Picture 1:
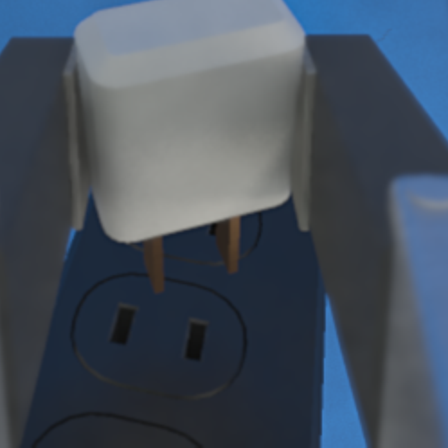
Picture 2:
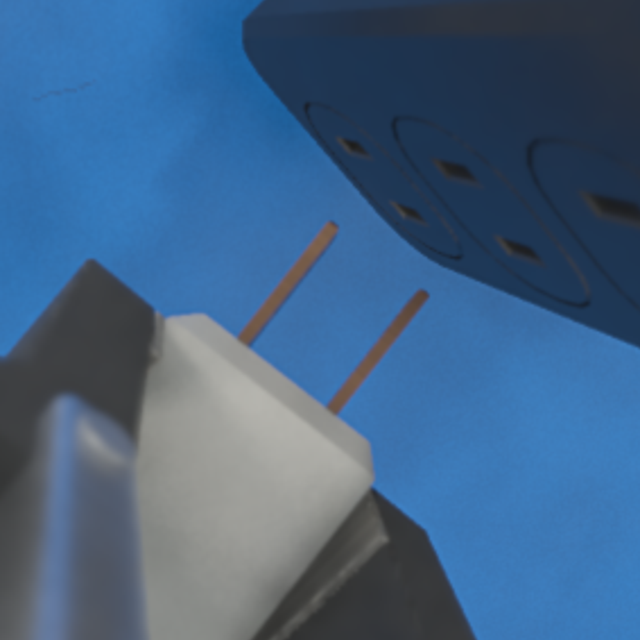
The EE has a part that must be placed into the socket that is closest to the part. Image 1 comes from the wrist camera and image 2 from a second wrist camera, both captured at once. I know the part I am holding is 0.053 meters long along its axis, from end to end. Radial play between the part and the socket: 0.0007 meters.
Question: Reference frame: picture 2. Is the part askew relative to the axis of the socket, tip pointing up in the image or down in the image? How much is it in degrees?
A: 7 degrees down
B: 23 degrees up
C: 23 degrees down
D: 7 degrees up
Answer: D
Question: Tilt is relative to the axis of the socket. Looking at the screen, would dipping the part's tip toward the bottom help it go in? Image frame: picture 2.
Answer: Yes
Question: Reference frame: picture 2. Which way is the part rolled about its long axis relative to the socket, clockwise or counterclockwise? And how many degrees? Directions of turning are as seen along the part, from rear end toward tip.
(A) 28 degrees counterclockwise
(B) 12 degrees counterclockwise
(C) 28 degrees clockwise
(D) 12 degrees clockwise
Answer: A
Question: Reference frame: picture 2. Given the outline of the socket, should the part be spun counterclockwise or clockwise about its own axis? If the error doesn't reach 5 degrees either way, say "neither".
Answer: clockwise
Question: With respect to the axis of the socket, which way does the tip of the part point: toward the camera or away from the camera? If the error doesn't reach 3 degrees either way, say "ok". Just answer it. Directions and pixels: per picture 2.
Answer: away
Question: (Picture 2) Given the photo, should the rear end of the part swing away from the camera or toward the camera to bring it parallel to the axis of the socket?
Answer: away
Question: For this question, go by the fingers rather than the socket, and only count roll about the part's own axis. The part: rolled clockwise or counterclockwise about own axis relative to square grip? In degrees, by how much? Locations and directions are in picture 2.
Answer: counterclockwise, 18 degrees
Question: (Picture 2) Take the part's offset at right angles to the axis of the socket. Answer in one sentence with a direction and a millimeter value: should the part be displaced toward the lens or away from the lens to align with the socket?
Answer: It should be displaced 2 mm toward the lens.
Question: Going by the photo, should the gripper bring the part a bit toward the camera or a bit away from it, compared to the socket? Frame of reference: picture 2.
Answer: A bit toward the camera, 2 mm.
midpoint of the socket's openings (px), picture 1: (159,331)
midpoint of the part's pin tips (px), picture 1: (190,268)
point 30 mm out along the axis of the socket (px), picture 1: (173,201)
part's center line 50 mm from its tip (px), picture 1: (188,31)
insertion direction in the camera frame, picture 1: [-0.07, 0.85, 0.52]
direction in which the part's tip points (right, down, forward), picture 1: [0.03, 0.80, 0.60]
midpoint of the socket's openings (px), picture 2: (488,212)
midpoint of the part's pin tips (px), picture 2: (377,261)
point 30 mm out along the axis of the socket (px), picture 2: (300,400)
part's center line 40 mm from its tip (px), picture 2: (162,535)
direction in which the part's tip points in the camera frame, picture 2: [0.62, -0.78, 0.04]
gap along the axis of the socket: 12 mm
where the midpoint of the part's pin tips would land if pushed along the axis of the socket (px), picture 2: (453,185)
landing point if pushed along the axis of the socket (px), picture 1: (184,318)
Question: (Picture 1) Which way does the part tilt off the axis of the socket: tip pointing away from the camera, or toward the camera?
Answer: away
